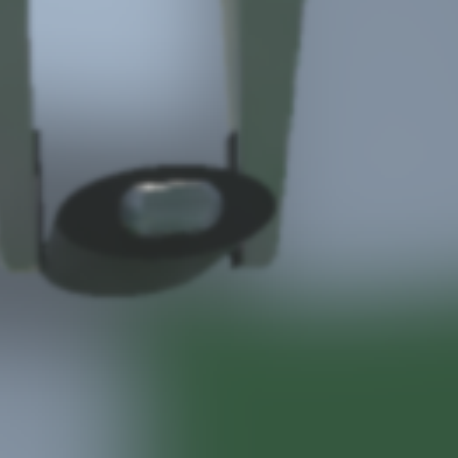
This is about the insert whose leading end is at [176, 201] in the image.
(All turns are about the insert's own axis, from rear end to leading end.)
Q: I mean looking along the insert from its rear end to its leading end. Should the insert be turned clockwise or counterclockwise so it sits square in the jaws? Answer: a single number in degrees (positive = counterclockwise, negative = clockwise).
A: 4
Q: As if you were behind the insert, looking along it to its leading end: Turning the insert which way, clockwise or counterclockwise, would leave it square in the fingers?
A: Counterclockwise
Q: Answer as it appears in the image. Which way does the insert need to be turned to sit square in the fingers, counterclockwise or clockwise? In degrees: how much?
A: 4° clockwise
